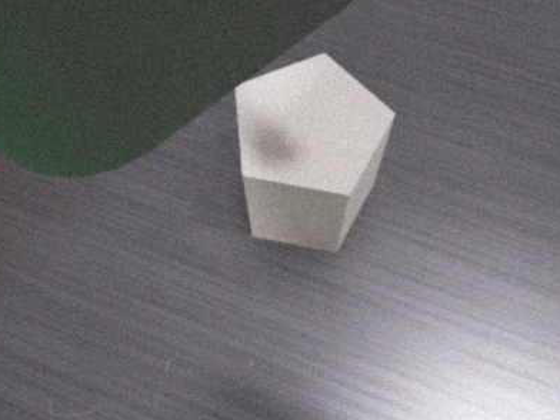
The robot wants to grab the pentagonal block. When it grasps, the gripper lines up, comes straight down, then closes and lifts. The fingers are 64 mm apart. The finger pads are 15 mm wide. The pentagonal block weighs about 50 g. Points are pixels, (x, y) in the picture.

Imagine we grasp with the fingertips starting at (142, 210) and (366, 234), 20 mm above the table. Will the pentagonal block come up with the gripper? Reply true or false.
false
